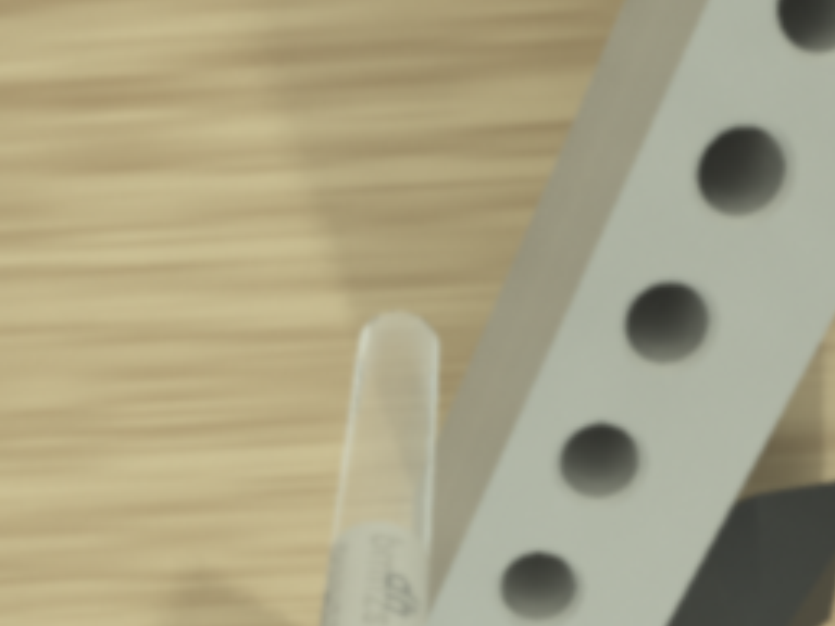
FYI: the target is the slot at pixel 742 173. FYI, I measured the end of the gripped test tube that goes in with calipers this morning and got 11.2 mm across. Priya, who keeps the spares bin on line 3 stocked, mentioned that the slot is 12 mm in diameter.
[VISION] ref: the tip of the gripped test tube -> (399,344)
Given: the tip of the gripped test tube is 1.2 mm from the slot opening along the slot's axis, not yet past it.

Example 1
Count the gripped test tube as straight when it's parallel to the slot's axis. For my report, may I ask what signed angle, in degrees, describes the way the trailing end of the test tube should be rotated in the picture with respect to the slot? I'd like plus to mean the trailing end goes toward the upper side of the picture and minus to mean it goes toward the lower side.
+12.0°
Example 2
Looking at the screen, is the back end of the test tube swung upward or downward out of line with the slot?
downward
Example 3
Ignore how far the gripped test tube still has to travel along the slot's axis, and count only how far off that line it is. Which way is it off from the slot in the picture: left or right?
Left
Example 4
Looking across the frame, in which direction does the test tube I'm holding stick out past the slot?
To the left.
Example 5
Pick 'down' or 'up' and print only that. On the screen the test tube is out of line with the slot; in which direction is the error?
down
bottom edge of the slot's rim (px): (738,218)
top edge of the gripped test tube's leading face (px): (398,312)
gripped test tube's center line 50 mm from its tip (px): (379,557)
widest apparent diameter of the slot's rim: 96 px
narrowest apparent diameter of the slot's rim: 86 px
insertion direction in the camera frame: [0.00, -0.47, 0.88]
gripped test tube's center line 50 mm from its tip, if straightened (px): (386,475)
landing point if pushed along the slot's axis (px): (399,342)
